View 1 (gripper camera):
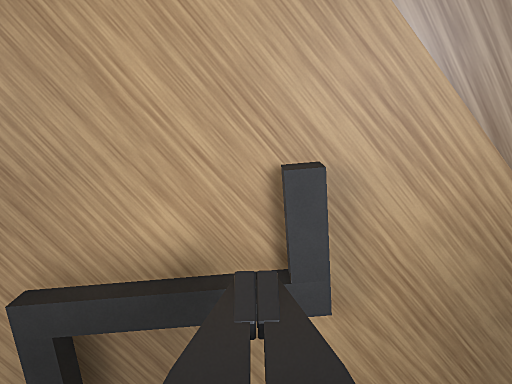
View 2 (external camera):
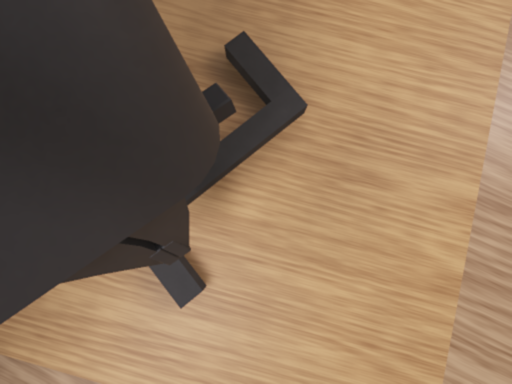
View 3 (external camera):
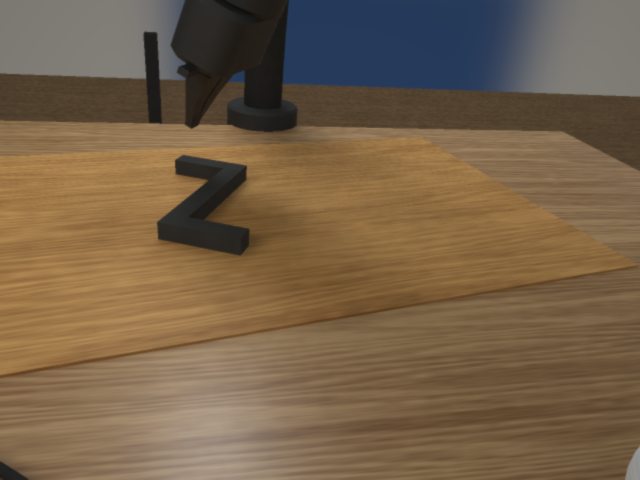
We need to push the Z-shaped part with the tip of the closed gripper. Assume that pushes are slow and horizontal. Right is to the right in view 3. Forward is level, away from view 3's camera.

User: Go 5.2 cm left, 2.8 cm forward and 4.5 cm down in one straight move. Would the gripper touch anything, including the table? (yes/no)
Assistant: no
